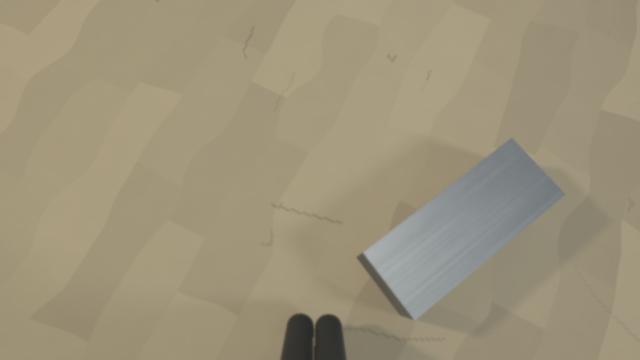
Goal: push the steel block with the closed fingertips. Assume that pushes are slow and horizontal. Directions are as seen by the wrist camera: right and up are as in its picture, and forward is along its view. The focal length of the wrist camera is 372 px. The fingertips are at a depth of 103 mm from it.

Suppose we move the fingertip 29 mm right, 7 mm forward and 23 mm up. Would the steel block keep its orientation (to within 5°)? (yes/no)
yes

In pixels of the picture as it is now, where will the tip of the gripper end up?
(412, 264)
